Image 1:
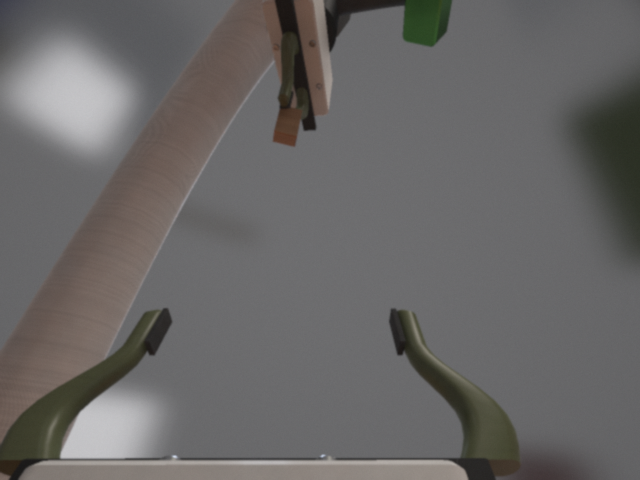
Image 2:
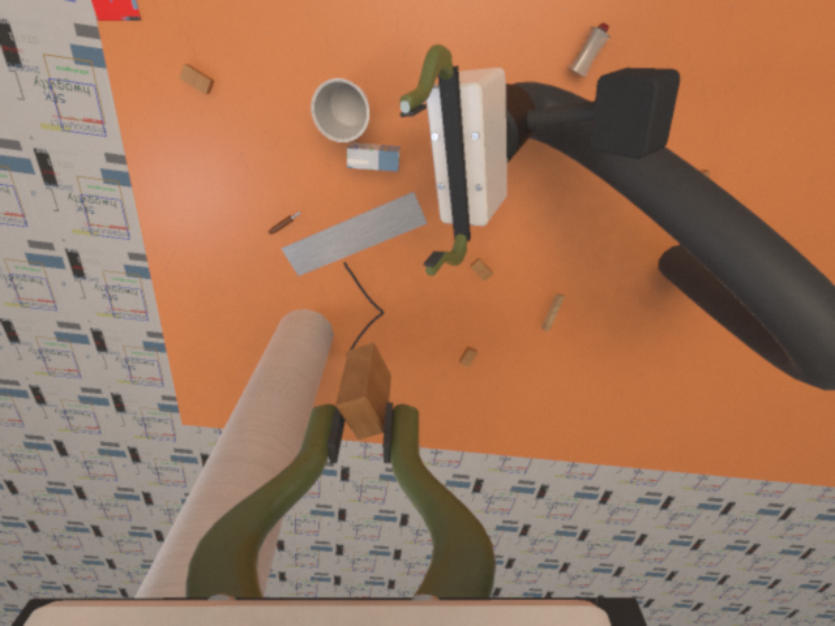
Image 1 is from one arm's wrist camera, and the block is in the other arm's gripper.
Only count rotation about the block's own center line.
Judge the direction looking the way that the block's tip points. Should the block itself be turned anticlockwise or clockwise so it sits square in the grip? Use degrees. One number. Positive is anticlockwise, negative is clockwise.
-21
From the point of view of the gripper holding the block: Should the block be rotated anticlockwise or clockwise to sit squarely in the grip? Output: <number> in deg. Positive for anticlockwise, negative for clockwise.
-21
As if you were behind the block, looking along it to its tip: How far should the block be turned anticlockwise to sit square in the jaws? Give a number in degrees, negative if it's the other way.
-21
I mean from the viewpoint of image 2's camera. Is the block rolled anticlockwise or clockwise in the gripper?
Anticlockwise
